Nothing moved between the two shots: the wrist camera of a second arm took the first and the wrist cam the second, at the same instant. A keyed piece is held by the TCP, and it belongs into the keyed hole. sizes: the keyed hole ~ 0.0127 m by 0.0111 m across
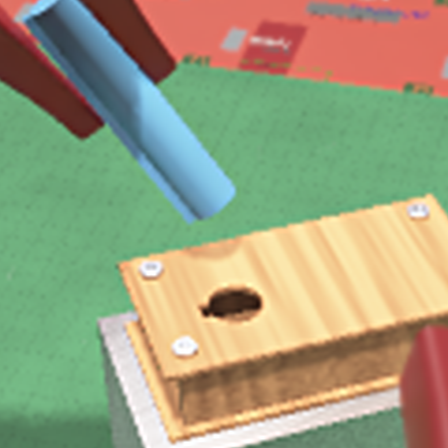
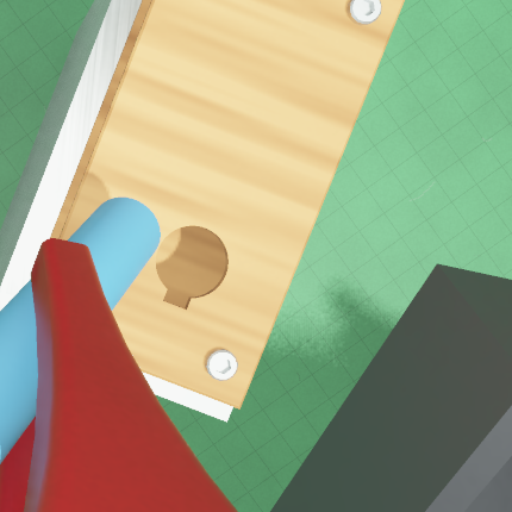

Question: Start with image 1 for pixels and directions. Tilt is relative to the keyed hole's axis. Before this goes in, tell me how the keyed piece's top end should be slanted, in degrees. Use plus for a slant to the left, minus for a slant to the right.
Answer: -33.2°
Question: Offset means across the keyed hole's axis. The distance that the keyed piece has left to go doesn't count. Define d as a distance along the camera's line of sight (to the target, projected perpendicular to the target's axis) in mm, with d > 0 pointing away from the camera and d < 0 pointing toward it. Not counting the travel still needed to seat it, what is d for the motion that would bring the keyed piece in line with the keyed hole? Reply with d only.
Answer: -13
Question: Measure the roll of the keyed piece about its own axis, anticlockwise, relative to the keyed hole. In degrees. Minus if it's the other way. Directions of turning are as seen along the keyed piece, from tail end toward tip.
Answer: -1.6
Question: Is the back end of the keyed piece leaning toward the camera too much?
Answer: No
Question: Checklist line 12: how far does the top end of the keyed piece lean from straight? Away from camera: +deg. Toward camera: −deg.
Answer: 10.0°
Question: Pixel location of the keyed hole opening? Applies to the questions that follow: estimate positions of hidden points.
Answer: (235, 303)
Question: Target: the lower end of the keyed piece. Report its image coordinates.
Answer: (214, 202)
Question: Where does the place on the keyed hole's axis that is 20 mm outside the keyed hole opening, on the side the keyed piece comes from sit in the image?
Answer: (232, 222)
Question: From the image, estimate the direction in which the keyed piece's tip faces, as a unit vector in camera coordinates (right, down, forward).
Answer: [0.56, 0.68, 0.48]
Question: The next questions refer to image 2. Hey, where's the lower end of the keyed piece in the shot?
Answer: (125, 230)
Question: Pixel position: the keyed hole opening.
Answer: (192, 262)
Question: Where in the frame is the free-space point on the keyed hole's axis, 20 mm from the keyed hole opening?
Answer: (226, 272)
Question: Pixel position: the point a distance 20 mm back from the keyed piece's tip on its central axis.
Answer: (71, 295)
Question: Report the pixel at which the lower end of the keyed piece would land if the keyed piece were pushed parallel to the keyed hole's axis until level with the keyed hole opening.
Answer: (110, 227)
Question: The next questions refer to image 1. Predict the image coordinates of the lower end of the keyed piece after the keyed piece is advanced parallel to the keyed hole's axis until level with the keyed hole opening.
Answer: (217, 261)
